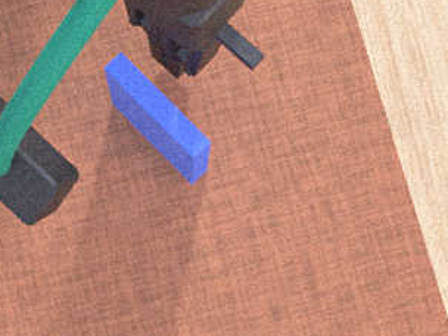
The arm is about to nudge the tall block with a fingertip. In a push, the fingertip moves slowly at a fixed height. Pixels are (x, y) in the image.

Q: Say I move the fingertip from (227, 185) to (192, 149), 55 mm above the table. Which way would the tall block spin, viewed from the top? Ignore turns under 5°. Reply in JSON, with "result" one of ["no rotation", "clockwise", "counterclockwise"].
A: {"result": "no rotation"}
